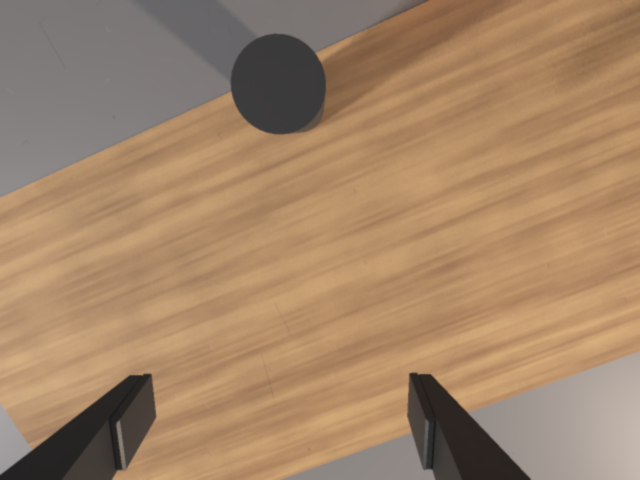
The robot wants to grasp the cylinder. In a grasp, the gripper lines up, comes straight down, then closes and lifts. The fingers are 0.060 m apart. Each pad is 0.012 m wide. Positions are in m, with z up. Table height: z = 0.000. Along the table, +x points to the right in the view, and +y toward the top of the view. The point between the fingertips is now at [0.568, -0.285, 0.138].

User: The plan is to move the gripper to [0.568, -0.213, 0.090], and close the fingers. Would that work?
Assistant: Yes

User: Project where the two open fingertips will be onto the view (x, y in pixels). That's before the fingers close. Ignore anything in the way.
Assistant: [191, 93] and [389, 91]

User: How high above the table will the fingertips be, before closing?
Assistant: 0.090 m

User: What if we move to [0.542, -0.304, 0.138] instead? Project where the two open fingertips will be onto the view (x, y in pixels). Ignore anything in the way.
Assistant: [56, 464] and [297, 463]

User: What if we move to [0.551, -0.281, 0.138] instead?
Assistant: [79, 380] and [334, 380]

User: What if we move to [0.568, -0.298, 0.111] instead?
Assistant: [191, 383] and [388, 382]

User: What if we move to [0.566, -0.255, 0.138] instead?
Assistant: [130, 276] and [401, 275]

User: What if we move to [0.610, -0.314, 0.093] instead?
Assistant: [327, 395] and [498, 395]

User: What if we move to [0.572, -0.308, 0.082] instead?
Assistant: [225, 364] and [386, 363]

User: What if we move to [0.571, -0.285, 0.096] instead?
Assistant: [209, 320] and [391, 319]
